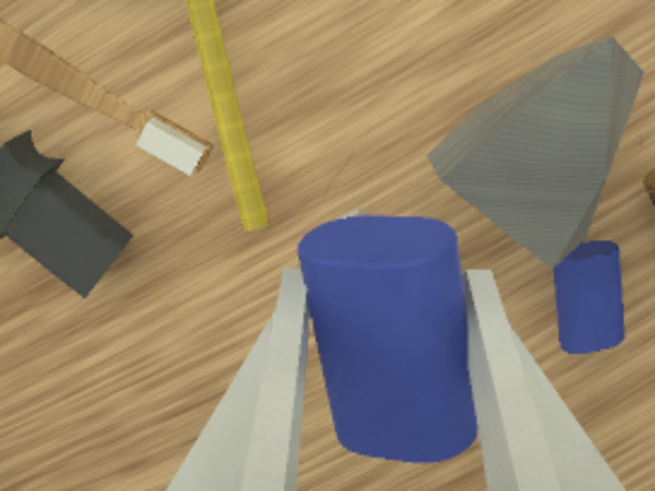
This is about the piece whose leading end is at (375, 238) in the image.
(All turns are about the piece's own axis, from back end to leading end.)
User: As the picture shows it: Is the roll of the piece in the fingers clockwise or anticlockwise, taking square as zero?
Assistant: Clockwise
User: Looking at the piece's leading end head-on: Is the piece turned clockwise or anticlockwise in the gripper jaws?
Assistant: Clockwise
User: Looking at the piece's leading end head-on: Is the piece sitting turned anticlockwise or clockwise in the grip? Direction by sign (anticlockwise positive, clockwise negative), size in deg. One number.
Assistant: -23
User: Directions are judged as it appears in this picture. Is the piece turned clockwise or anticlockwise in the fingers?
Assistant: Clockwise
